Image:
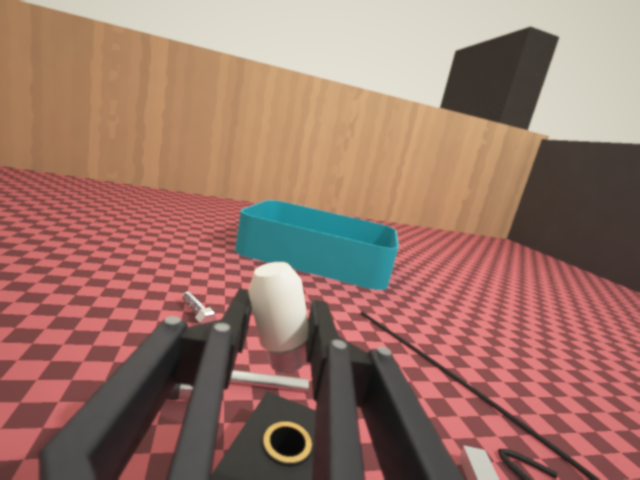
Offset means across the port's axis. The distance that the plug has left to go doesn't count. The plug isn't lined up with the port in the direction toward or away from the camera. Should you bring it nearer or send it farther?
Farther
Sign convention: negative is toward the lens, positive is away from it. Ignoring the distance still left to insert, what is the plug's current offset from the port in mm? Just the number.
-2
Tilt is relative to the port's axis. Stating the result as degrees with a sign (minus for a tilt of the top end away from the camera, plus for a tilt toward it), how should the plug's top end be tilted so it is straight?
-3°
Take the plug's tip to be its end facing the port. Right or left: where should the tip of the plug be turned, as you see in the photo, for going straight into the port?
left
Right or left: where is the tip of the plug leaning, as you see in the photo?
right
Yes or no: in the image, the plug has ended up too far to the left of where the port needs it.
Yes
